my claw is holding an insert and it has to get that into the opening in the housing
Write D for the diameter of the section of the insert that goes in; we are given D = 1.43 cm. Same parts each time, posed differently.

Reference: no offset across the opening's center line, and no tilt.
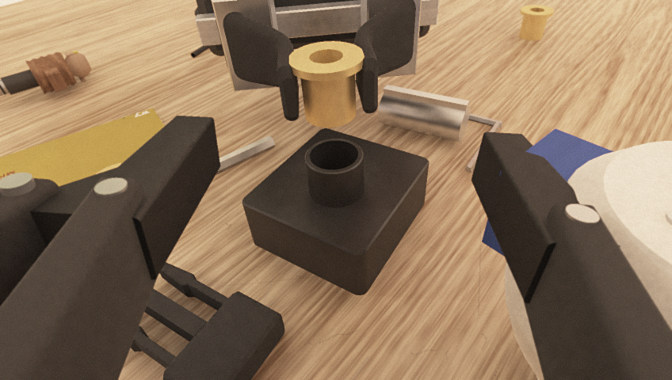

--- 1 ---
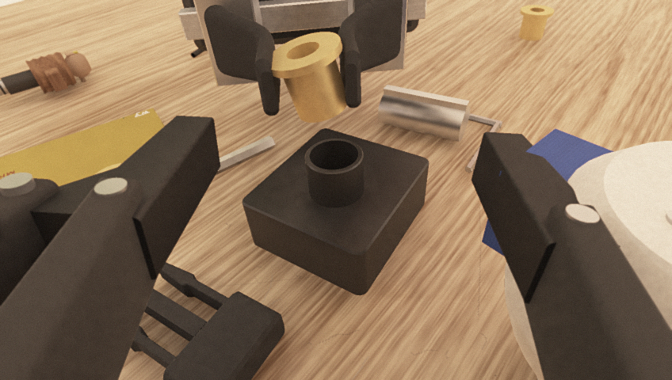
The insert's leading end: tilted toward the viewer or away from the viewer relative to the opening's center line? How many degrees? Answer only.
0.0 deg
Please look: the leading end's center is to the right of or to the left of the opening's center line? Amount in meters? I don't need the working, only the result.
Left, 0.0019 m
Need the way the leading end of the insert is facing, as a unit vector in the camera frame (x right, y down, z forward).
[0.28, 0.72, 0.64]
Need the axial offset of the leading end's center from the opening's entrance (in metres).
0.0169 m
